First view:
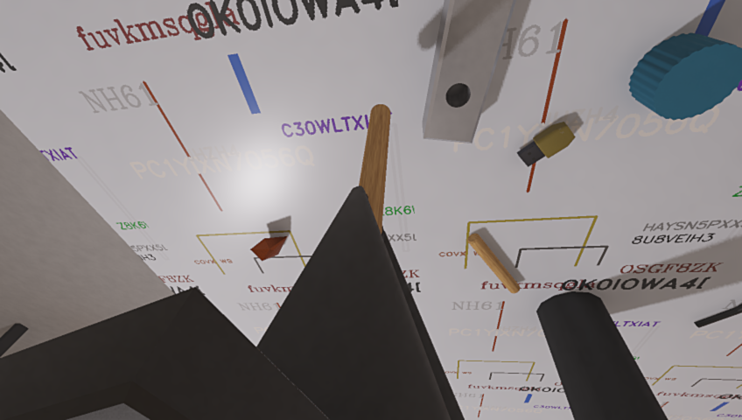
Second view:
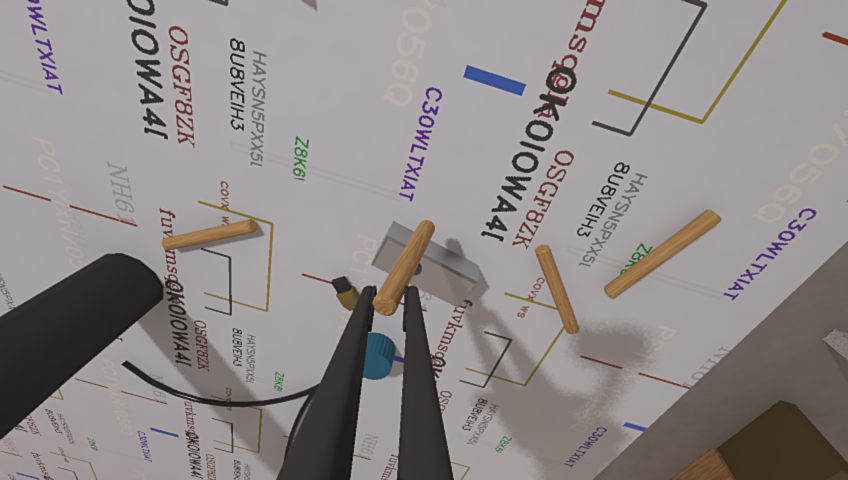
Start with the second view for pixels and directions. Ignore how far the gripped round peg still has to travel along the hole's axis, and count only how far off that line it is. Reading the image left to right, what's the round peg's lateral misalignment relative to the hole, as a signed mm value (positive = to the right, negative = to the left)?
+2.5 mm
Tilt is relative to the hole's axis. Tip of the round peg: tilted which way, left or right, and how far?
7° to the right
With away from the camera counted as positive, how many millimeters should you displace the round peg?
39.7 mm
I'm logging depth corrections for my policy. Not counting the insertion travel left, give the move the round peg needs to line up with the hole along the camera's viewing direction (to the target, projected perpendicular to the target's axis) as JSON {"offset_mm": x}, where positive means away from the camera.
{"offset_mm": 39.7}
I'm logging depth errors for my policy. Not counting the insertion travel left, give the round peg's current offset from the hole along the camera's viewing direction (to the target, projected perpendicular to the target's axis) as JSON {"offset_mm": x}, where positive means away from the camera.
{"offset_mm": -39.7}
